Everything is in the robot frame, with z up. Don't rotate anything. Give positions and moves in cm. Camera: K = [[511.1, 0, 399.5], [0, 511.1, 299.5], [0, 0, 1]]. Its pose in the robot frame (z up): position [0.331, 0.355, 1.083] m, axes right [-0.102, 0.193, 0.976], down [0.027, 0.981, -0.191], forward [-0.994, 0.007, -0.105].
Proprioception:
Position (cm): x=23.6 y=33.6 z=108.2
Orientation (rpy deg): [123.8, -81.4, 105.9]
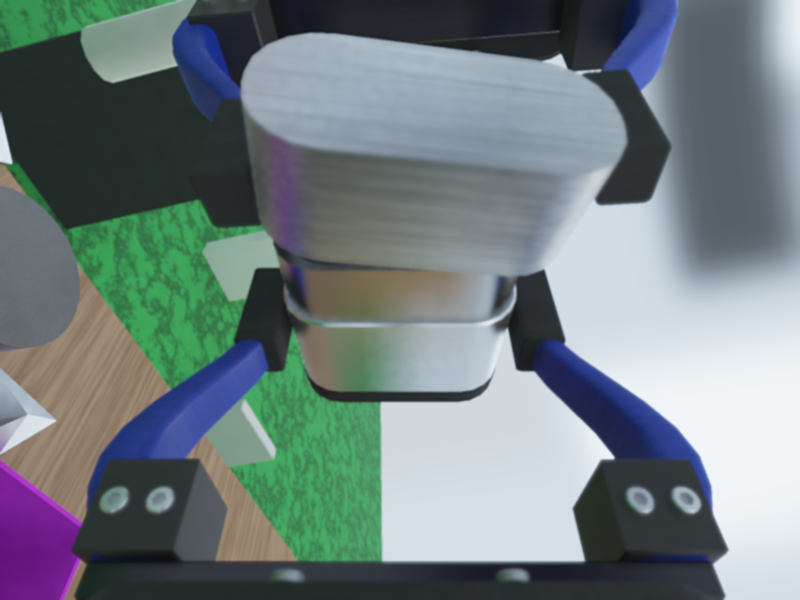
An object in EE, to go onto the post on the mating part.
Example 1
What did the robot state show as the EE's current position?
x=23.6 y=33.6 z=108.2
